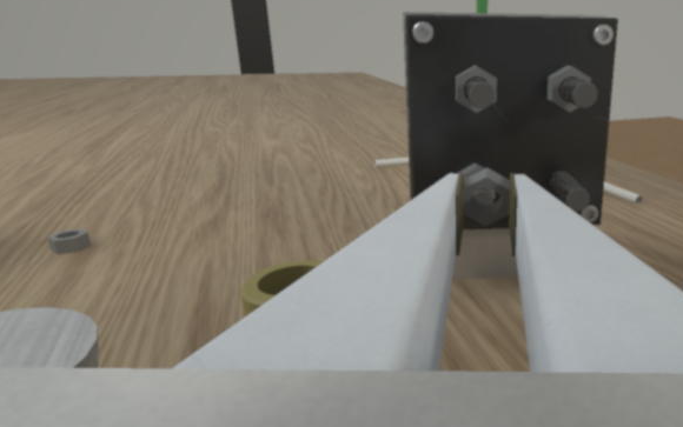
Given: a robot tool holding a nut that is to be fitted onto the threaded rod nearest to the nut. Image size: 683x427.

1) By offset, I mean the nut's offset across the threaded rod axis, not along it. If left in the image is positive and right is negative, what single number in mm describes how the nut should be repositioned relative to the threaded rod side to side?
+3 mm
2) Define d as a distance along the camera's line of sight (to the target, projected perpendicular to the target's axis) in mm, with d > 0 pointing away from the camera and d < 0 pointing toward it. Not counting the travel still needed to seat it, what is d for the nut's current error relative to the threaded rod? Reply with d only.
-7
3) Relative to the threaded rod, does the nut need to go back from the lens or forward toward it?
Back from the lens, 7 mm.
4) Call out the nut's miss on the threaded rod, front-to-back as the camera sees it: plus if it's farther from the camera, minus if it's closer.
-7 mm
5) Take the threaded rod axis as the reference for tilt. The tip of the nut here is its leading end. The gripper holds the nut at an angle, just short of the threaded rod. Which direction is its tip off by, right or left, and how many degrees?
Right, 11 degrees
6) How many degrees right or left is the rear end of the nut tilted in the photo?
11° left.
